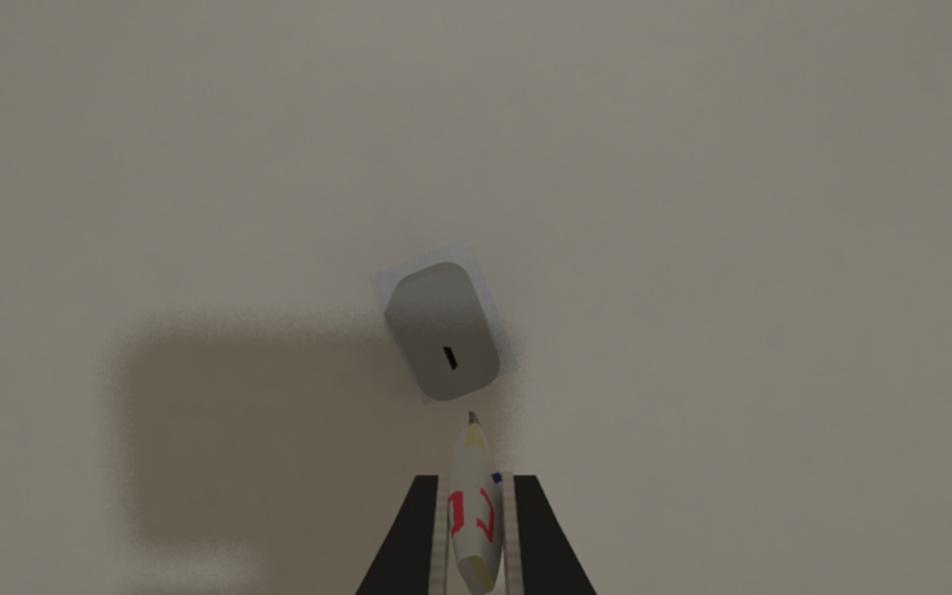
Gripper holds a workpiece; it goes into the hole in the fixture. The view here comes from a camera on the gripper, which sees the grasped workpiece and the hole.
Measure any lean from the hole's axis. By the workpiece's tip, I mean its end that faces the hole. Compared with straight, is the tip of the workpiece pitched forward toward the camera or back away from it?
The tip is pitched forward toward the camera.
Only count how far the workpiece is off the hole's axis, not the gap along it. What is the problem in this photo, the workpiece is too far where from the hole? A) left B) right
B
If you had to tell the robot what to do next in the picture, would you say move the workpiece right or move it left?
I'd say move it left.
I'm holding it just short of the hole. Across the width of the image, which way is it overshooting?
To the right.
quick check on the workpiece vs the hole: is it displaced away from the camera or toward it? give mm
away from the camera, 10 mm
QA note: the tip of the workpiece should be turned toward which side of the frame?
Left
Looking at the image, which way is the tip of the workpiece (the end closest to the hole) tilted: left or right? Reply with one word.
right
